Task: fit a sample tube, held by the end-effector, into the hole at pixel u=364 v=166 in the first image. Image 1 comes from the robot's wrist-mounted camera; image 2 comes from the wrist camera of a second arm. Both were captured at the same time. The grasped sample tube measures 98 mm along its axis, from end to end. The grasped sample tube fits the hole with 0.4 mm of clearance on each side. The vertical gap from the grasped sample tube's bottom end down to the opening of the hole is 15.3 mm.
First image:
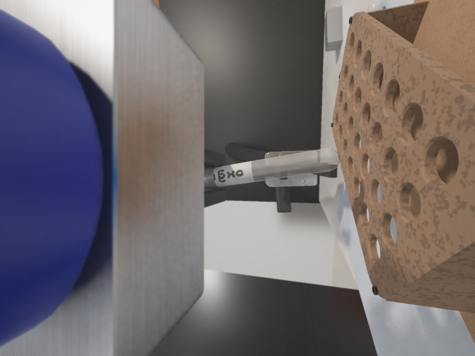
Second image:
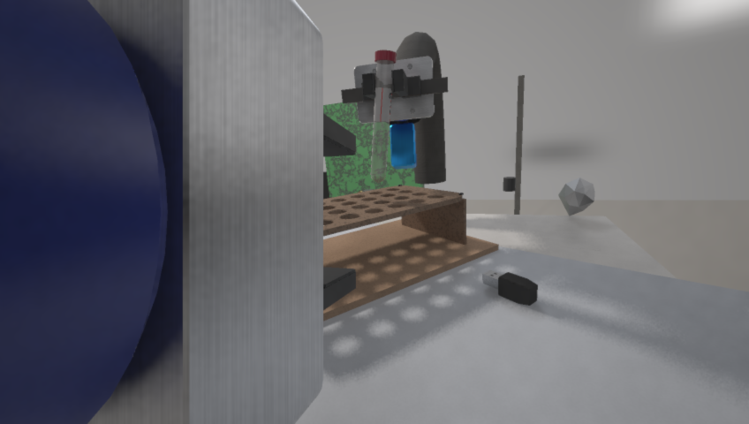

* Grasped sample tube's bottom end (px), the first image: (339, 157)
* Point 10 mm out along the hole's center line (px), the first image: (345, 166)
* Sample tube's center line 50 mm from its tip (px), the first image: (251, 171)
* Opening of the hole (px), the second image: (382, 202)
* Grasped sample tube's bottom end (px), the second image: (377, 182)
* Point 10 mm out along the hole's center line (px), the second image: (381, 189)
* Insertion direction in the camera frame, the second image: [0.08, 0.97, 0.24]
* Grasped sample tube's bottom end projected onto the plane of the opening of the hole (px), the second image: (379, 199)
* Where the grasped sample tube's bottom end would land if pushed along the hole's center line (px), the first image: (371, 157)
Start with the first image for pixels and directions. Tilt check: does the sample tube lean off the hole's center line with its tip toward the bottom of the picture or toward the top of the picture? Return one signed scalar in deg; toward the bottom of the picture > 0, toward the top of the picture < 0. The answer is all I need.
-8
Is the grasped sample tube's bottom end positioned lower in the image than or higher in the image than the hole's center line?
Higher
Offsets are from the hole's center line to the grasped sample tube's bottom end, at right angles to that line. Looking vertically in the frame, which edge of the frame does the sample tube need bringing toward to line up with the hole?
The bottom edge
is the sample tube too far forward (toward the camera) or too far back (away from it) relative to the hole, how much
too far forward, 9.2 mm
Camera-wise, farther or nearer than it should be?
Nearer
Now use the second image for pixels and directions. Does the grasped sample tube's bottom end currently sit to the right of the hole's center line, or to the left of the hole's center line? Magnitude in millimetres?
Left, 2.4 mm
